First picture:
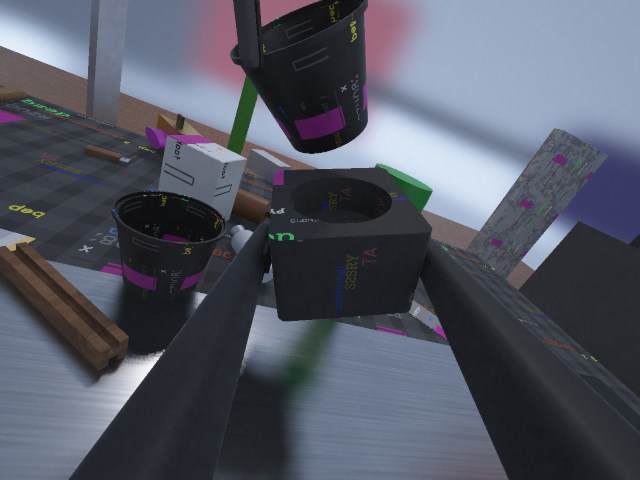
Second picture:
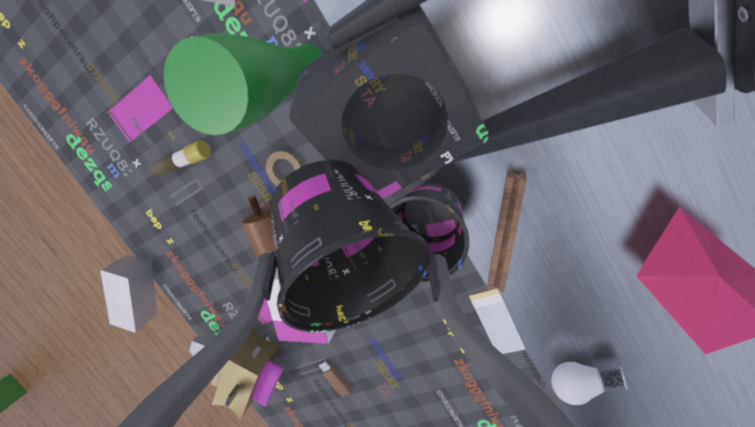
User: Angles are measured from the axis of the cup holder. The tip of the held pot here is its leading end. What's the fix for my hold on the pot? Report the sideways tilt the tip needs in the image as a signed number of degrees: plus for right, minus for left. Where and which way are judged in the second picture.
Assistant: 21°

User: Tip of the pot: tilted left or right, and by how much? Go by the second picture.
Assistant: Left by 21°

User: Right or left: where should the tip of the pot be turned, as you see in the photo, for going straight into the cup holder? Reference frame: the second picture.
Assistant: right

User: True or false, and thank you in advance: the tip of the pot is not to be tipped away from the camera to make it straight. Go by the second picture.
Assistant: False

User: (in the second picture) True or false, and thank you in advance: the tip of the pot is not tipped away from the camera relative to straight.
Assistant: True

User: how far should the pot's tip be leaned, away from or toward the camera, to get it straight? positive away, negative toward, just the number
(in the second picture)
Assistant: +10°

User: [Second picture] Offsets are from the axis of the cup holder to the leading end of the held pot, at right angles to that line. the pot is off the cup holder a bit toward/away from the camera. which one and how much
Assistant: away, 22 mm

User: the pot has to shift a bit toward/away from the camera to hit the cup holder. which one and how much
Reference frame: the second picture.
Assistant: toward, 22 mm

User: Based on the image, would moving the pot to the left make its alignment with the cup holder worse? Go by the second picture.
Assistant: Yes

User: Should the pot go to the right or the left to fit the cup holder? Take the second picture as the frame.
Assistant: It should go to the right.
